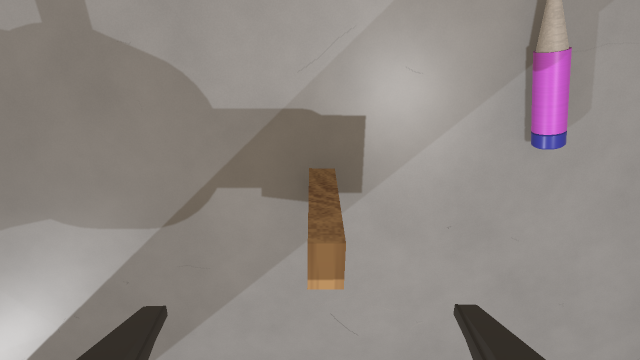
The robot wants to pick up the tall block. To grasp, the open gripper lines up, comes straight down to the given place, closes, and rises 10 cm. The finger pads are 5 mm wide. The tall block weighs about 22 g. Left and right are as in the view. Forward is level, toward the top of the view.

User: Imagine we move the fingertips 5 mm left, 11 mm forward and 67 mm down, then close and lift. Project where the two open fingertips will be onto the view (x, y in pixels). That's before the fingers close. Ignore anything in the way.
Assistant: (198, 203) and (404, 203)

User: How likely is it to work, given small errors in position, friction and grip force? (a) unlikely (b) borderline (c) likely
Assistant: c
